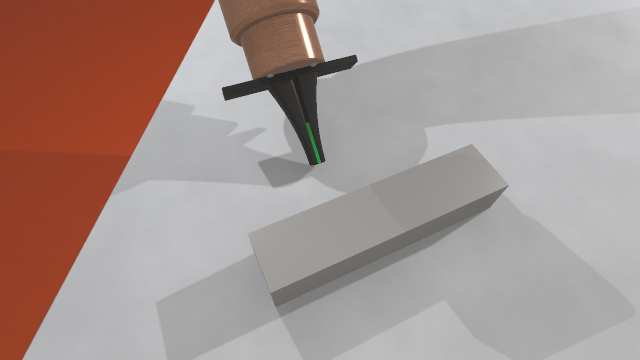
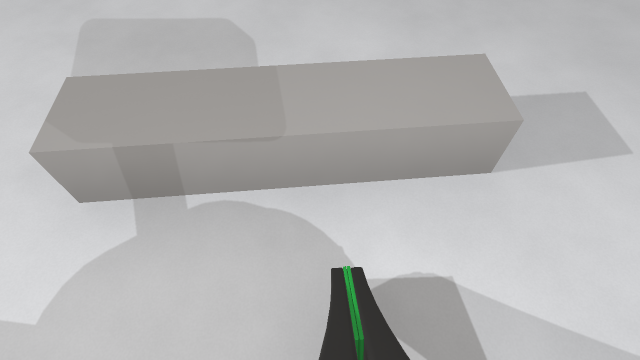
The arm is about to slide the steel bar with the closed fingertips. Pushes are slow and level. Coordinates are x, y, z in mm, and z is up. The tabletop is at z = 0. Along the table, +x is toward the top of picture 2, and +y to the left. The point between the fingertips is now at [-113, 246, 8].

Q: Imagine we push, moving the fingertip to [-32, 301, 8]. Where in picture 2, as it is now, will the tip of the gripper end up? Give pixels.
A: [221, 113]

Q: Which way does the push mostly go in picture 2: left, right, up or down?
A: up

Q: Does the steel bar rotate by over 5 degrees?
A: Yes

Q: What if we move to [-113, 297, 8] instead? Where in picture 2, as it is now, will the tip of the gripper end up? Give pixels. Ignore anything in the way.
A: [194, 284]

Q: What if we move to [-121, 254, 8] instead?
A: [323, 309]
